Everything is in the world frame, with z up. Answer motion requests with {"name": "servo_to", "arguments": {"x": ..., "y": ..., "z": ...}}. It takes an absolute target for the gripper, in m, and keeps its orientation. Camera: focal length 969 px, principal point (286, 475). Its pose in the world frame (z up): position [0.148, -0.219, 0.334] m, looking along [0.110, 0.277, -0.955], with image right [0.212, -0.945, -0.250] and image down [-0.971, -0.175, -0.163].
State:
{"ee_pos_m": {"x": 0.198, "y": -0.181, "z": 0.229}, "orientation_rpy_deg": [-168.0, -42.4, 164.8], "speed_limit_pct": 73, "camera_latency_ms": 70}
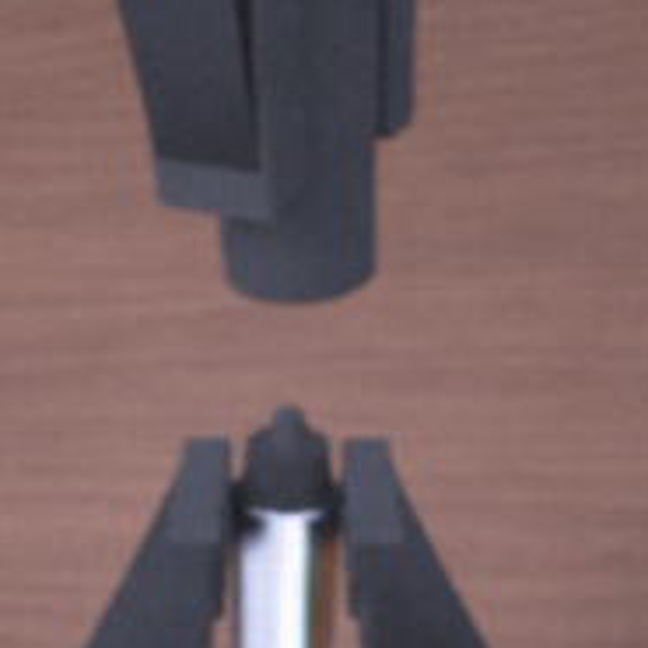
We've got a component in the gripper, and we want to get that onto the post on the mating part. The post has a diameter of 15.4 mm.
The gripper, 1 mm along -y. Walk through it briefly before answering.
Now at {"x": 0.198, "y": -0.181, "z": 0.229}
Move by {"x": 0.000, "y": -0.001, "z": 0.000}
x: 0.198 + 0.000 = 0.198
y: -0.181 - 0.001 = -0.182
z: 0.229 + 0.000 = 0.229
Answer: {"name": "servo_to", "arguments": {"x": 0.198, "y": -0.182, "z": 0.229}}
